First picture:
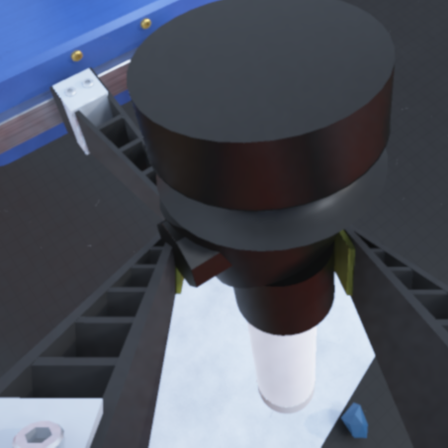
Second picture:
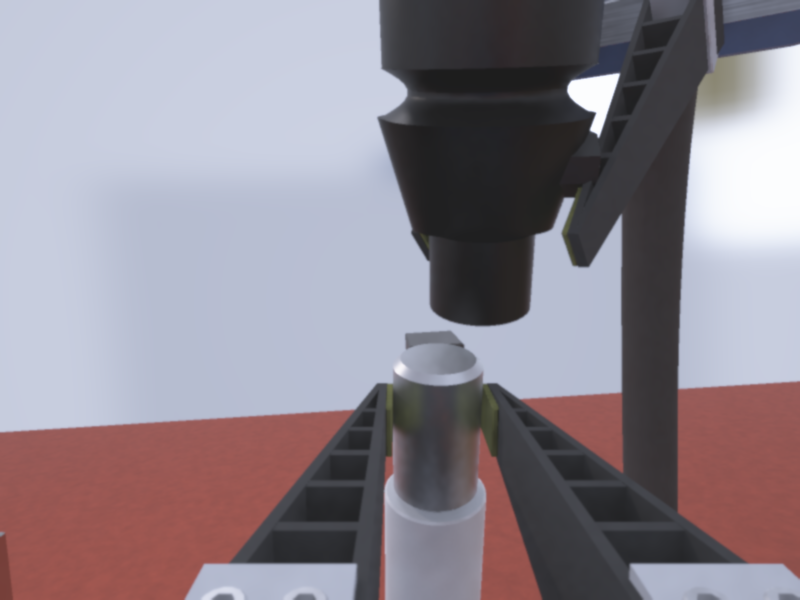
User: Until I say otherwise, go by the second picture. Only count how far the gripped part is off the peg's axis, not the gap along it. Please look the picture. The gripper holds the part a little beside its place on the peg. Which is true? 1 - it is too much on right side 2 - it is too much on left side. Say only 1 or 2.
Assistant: 1
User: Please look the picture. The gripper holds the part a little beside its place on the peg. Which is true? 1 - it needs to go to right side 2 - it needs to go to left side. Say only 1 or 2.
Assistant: 2
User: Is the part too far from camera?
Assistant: Yes
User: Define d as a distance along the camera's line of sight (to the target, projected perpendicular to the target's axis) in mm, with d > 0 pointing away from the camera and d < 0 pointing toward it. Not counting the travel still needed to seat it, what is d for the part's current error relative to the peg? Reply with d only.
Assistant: 24
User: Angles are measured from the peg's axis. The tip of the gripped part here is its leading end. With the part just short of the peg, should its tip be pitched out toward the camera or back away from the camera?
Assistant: Out toward the camera
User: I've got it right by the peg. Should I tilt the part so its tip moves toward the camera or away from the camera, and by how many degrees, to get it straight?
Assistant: Tip toward the camera, 5°
